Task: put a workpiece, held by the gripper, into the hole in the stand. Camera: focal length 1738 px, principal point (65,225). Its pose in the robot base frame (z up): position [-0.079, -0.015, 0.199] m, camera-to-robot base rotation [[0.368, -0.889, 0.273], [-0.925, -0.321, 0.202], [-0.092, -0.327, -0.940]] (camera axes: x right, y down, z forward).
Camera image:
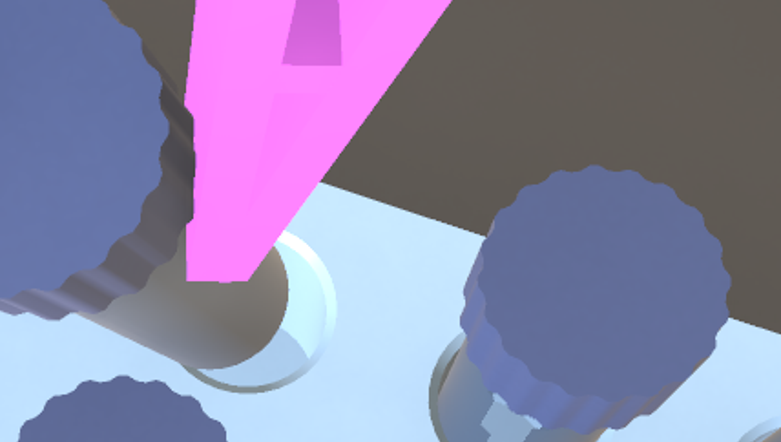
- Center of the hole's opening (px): (246,306)
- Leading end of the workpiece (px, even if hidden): (212,292)
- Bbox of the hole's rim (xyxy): [167, 231, 326, 384]
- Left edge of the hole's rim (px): (167,307)
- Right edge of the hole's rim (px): (326,306)
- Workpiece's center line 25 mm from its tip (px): (160,253)
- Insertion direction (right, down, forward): [0.09, 0.33, 0.94]
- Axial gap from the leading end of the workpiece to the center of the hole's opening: 8 mm
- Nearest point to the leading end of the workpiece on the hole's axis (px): (247,282)
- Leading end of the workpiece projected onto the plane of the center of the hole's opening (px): (213,316)
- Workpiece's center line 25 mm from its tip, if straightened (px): (208,200)
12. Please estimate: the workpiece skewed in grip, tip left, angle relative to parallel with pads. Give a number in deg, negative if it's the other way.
-14
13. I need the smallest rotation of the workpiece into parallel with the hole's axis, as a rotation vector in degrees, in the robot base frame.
[5, 12, 0]
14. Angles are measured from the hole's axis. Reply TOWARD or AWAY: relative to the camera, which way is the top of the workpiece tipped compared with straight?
TOWARD
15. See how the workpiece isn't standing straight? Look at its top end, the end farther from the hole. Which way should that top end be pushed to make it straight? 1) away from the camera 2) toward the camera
1
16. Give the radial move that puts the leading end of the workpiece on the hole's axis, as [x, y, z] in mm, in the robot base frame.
[2.0, -2.7, 0.0]
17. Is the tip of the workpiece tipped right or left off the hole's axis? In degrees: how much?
9 degrees right
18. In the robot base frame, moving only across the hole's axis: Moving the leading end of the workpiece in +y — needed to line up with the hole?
No
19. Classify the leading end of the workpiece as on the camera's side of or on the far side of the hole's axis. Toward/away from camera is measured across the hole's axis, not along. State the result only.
Camera's side
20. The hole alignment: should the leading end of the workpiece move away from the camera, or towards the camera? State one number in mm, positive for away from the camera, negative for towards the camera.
1
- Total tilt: 13 degrees
